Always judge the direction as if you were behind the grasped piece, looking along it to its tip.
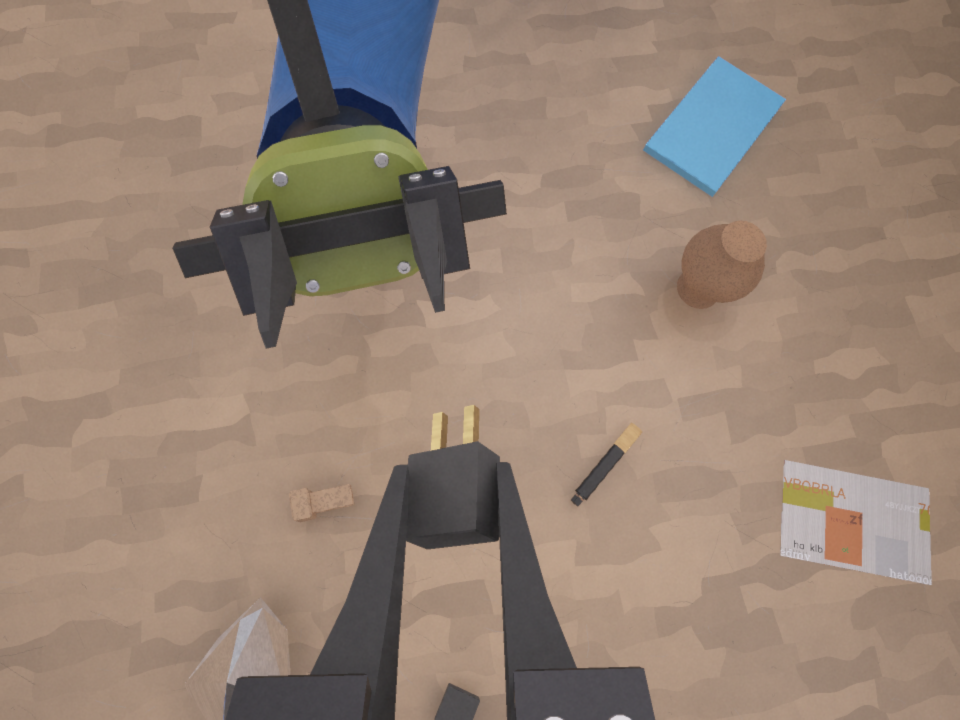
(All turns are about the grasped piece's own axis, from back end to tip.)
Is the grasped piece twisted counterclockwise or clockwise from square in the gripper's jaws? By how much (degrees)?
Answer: 29 degrees counterclockwise

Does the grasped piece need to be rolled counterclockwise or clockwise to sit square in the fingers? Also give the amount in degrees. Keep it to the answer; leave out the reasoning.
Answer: 29 degrees clockwise

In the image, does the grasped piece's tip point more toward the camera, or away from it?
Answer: away
